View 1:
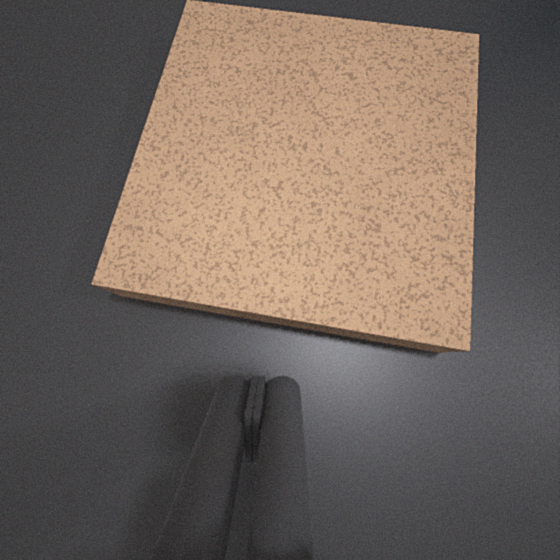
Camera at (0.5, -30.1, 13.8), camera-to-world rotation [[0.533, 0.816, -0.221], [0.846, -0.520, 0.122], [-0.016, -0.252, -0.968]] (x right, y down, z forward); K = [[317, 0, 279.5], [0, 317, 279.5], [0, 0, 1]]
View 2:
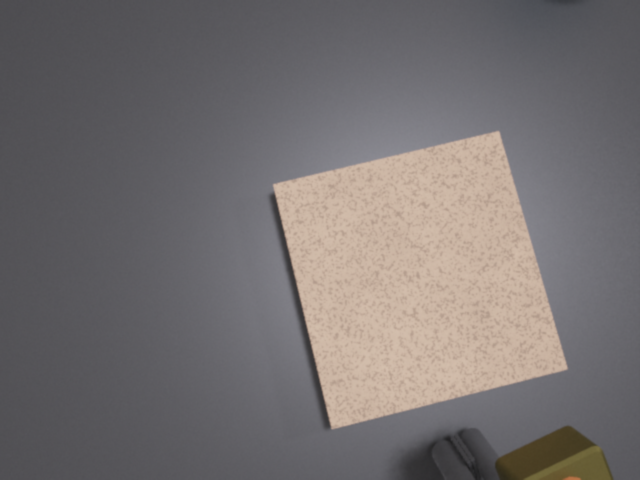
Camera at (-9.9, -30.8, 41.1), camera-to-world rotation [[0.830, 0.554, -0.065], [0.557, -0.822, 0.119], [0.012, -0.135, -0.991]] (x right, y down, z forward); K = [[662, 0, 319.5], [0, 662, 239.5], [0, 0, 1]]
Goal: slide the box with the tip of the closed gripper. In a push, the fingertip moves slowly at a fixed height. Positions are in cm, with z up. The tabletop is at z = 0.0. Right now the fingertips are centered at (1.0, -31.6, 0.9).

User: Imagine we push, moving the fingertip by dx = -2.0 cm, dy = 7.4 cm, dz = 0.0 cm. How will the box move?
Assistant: It slides, and turns counterclockwise by about 20° (seen from above).

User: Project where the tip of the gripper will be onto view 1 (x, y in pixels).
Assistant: (381, 256)

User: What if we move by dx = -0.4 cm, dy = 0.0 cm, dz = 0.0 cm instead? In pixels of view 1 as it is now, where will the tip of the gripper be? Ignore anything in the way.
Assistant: (253, 386)
